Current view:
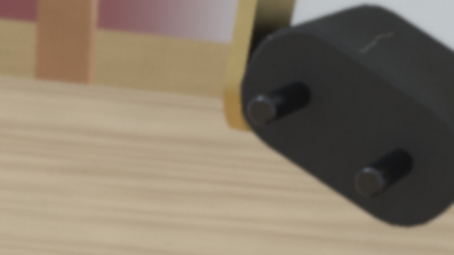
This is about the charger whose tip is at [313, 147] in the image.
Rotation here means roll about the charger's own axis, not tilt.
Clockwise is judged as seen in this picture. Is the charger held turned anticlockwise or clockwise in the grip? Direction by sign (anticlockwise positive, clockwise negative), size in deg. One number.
-24

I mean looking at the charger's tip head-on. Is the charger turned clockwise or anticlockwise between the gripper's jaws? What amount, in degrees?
Clockwise, 24°

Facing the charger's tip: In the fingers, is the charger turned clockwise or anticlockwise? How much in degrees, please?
Clockwise, 24°
